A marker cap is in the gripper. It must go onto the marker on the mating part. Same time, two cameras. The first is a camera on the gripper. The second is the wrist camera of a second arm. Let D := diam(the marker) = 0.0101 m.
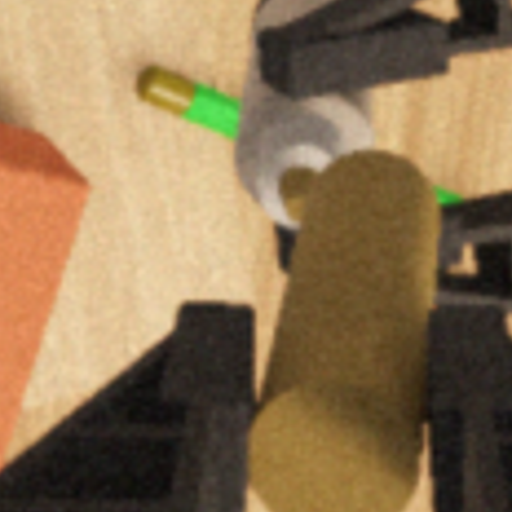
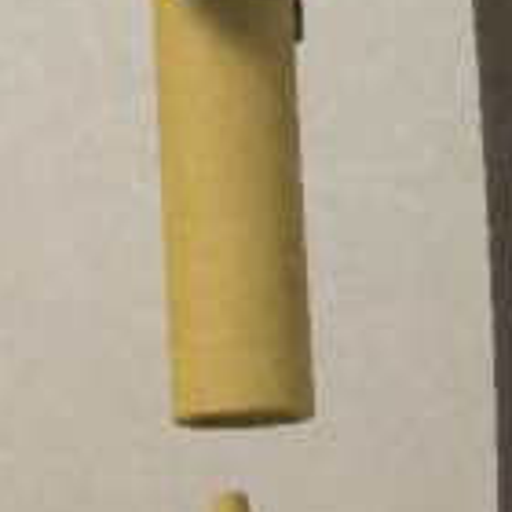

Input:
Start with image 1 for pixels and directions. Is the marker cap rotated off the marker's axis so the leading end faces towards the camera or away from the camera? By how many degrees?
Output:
0 degrees
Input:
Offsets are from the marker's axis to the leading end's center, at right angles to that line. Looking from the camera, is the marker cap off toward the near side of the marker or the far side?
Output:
Near side
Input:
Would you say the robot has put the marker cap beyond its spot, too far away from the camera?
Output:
No
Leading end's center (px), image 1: (372, 211)
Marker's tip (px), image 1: (300, 209)
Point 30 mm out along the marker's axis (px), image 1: (291, 331)
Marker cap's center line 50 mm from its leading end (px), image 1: (335, 447)
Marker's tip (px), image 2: (230, 492)
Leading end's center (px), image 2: (244, 421)
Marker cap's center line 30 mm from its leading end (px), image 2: (227, 100)
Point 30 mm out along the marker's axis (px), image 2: (213, 179)
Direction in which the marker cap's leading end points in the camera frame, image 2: [0.05, 0.99, -0.09]
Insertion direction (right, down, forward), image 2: [0.05, 1.00, -0.03]
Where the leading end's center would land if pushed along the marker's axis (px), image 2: (247, 490)
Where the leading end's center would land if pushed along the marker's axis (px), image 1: (371, 188)
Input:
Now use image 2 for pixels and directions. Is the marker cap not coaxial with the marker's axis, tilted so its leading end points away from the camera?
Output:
No
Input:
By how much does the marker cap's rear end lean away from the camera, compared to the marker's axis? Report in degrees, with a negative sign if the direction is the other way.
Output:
4
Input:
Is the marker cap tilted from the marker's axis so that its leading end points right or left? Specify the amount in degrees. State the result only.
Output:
0 degrees
